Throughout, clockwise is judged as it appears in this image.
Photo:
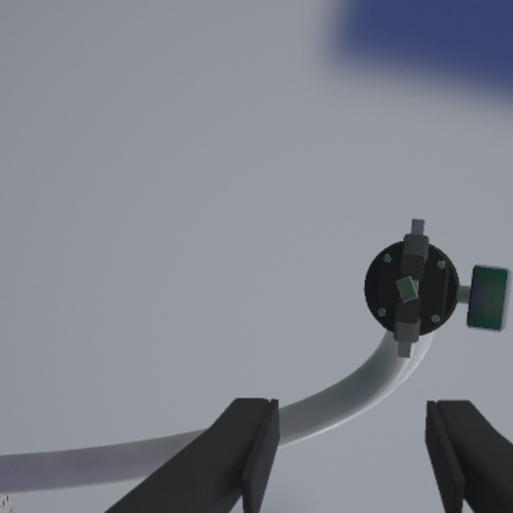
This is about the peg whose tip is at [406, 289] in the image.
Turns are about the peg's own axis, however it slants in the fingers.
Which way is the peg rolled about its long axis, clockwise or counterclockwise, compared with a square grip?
Counterclockwise

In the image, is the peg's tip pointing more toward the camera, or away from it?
Toward
